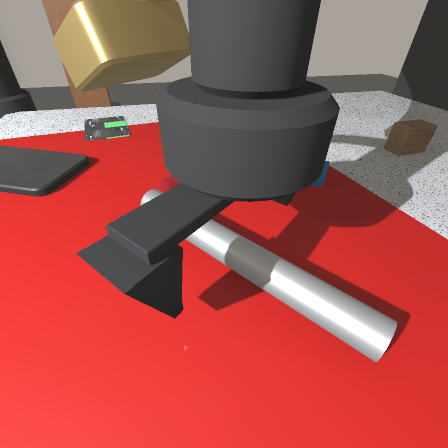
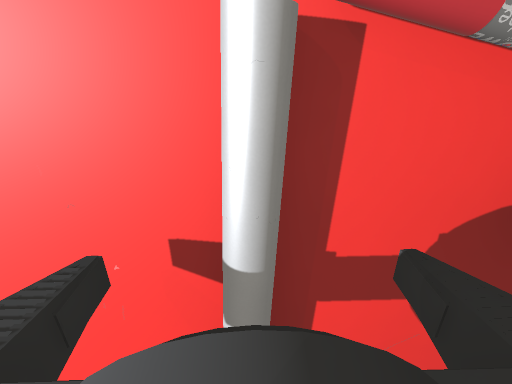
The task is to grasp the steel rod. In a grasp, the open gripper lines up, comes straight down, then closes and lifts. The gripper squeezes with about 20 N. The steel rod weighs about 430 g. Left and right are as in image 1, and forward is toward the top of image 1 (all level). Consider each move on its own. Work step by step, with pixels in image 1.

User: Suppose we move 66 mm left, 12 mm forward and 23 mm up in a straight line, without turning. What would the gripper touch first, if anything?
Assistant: Path of the gripper's tip: [237, 242] to [124, 197]
Height above the table: 17 mm to 40 mm
Nothing is in the way.
Answer: Nothing

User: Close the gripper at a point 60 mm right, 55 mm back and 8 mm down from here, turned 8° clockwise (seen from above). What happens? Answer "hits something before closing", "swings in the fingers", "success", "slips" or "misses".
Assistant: Open fingertips: [313, 445] and [408, 277]
Their height above the table: 9 mm
Way in: clear.
The fingers overlap it by 12 mm from their tips.
Width at the pads: 20 mm
Once gripped, the pads press on it head-on.
Weight: about 430 g
Center of mass: [238, 253], 80 mm horizontally from the middle of where it's gripped
That's more twist than the pads can resist.
Answer: swings in the fingers

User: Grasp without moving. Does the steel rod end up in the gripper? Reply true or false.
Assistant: Open fingertips: [173, 301] and [278, 203]
Their height above the table: 17 mm
Way in: clear.
The fingers overlap it by 3 mm from their tips.
They meet a corner or a slope.
That's too steep for friction to hold.
Answer: false
